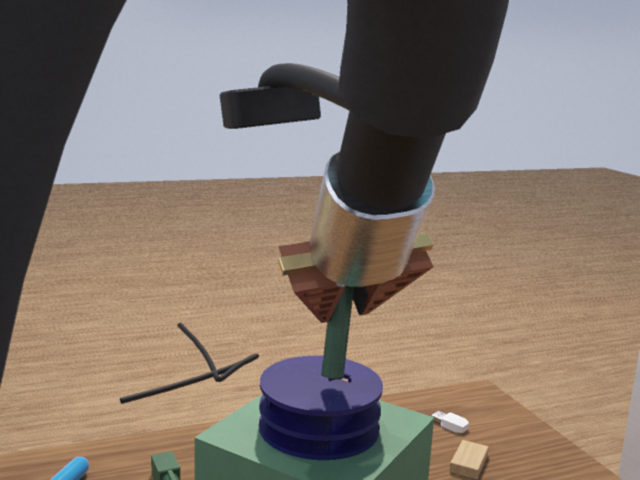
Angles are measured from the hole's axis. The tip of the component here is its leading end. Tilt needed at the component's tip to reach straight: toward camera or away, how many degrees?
Away, 15°
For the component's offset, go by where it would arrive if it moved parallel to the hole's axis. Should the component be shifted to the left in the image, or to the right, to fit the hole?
It should be shifted to the right.
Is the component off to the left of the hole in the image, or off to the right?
It's off to the left.
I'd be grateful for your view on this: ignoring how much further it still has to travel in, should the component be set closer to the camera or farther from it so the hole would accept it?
farther
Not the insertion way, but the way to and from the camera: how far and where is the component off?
14 mm too close to the camera
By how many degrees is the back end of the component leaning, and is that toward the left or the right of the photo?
3°, toward the right.
